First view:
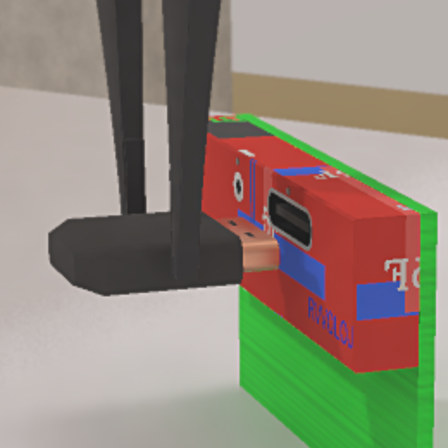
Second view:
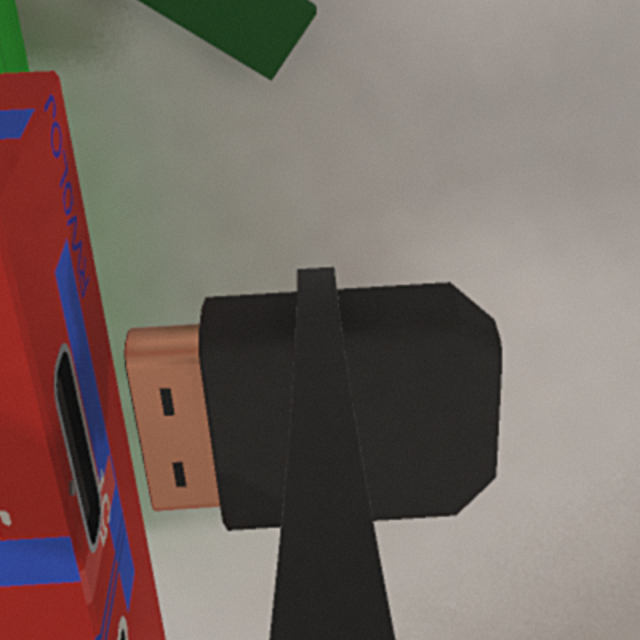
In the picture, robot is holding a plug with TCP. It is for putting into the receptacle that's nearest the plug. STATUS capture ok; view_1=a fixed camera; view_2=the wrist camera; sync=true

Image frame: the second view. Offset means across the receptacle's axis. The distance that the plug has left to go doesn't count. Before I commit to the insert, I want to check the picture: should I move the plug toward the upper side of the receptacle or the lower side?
Move it toward the lower side in the picture.

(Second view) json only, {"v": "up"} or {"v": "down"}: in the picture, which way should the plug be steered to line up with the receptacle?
{"v": "down"}

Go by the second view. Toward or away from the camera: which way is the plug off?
Away from the camera

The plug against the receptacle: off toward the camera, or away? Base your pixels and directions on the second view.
away
